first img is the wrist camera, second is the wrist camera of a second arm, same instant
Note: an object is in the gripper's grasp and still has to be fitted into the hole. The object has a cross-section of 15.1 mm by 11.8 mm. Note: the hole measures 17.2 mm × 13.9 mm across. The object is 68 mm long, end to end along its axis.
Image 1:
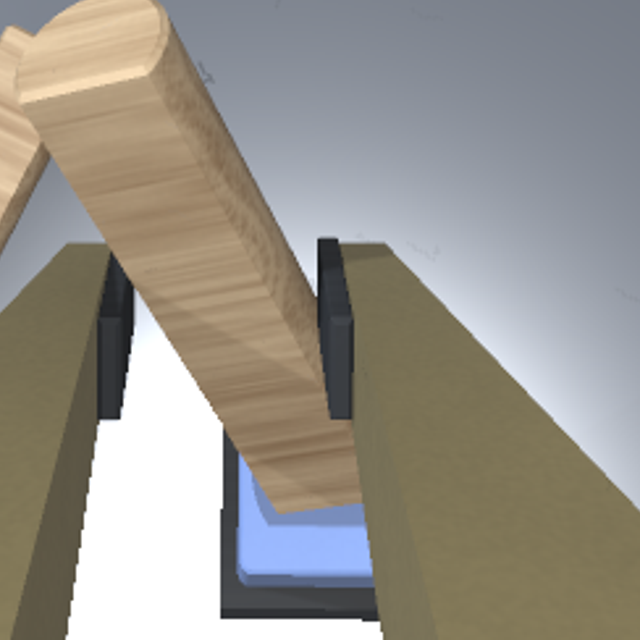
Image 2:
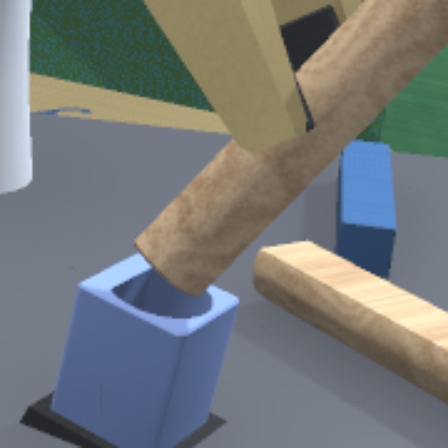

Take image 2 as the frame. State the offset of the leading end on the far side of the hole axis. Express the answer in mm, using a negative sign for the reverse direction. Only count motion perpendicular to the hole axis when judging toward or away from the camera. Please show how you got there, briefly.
Leading end at (162,264), hole at (160,291)
Gap along the axis ≈ 4.7 mm
Pushed straight in, it lands at (156,290)
Its miss has a component of 0.8 px towards the camera
Scale that way ≈ 2.76 px/mm
Offset = 0.8 / 2.76 = 0.3 mm
=> -0.3
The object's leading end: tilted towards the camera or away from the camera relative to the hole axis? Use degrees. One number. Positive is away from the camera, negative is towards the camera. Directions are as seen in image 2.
-12
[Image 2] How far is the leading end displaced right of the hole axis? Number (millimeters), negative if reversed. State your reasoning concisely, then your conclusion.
Leading end at (162,264), hole at (160,291)
Gap along the axis ≈ 4.7 mm
Pushed straight in, it lands at (156,290)
Its miss has a component of 3.9 px left
Scale that way ≈ 6.32 px/mm
Offset = 3.9 / 6.32 = 0.6 mm
=> -0.6
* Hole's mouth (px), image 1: (324,470)
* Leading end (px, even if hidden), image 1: (332,469)
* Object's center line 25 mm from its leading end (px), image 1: (256,338)
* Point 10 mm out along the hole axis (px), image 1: (330,458)
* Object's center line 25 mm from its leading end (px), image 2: (273,151)
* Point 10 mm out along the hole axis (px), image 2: (174,235)
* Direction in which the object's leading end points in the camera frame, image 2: [-0.66, 0.72, 0.22]
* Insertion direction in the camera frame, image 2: [-0.18, 0.91, 0.38]
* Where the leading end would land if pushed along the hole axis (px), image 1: (329,475)
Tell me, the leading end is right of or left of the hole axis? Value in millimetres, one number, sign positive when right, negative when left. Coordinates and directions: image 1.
0.5
